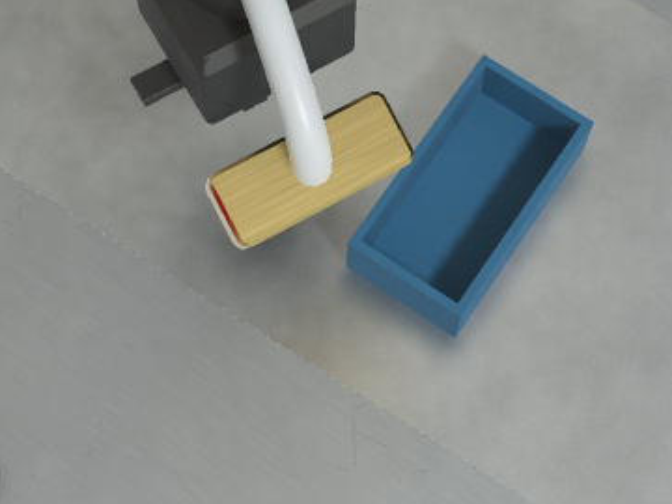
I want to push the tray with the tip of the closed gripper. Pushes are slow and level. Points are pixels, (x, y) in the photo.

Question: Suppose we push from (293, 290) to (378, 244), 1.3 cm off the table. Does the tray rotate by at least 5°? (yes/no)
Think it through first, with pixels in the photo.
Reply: In the photo, it goes mostly right.
The center of mass is at (468, 197).
The push's line passes through the center of mass.
Pushing right, through the center of mass, slides it with almost no turn.
Answer: no
